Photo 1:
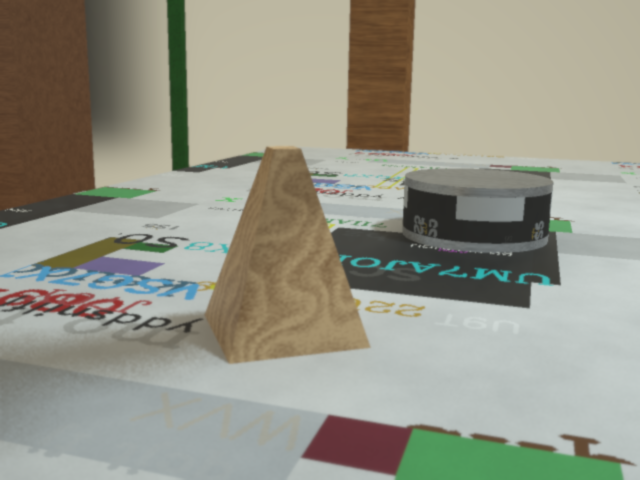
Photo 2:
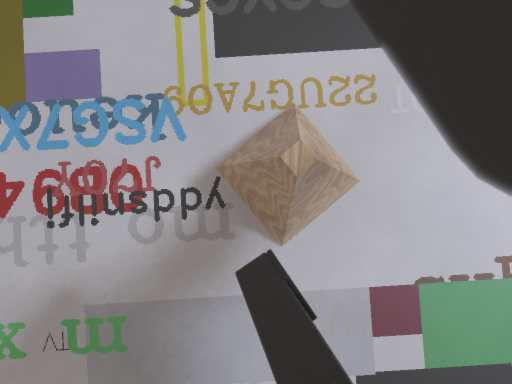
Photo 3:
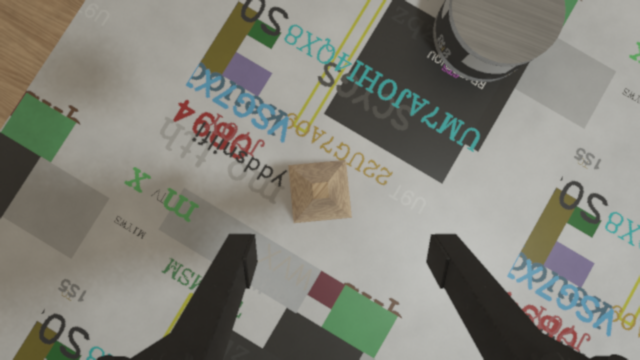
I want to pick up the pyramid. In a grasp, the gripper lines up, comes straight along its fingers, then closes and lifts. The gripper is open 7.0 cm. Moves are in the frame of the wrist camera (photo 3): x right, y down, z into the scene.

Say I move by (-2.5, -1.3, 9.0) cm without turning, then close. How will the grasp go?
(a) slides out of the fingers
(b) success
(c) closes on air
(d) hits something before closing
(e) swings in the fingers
b

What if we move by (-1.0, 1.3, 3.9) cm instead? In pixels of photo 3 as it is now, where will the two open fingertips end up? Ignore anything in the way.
(253, 255) and (382, 255)

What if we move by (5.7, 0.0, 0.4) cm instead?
(395, 246) and (560, 246)

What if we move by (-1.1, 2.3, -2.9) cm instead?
(201, 344) and (427, 344)

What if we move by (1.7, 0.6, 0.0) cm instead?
(297, 263) and (468, 264)
